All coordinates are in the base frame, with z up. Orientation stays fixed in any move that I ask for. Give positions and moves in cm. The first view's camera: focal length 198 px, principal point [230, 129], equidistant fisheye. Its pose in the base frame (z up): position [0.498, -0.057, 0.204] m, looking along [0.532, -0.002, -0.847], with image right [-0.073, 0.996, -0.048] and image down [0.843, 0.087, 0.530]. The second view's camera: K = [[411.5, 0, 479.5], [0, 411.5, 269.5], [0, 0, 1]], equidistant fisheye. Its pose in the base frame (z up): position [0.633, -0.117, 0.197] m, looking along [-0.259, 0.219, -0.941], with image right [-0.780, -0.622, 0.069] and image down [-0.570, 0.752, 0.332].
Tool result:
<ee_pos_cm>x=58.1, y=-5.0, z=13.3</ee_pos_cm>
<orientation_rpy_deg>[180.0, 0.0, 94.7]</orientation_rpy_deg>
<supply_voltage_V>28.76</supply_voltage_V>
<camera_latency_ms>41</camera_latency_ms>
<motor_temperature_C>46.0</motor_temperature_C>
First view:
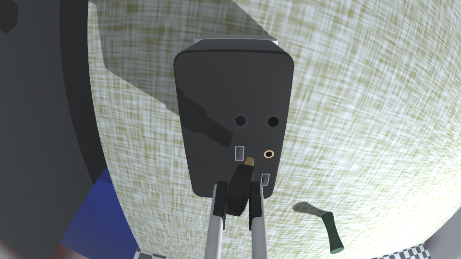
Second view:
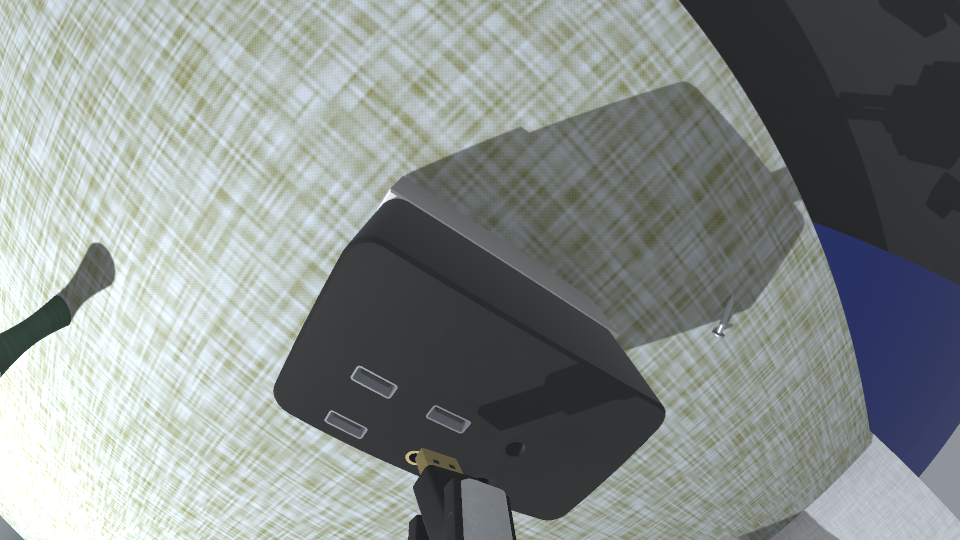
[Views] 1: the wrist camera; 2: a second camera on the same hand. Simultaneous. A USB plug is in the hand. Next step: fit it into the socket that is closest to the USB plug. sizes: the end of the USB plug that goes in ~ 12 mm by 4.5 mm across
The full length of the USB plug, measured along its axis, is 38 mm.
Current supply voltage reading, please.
28.76 V
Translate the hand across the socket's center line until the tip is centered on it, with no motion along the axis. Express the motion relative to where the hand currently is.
x=0.0, y=-0.7, z=0.0
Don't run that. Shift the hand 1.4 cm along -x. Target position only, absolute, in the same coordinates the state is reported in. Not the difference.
x=56.7, y=-5.0, z=13.3
